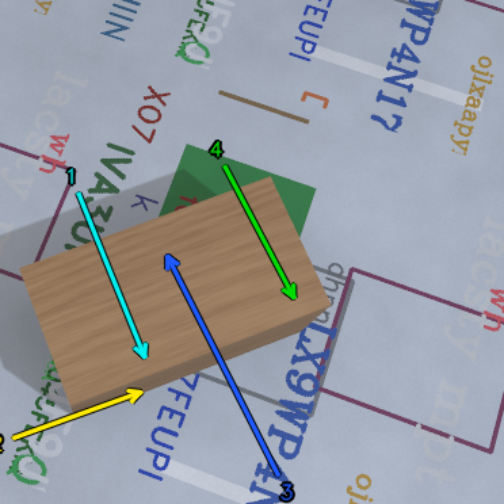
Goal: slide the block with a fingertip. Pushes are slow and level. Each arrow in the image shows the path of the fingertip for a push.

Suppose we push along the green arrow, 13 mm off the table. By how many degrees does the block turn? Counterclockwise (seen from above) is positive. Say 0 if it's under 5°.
-38
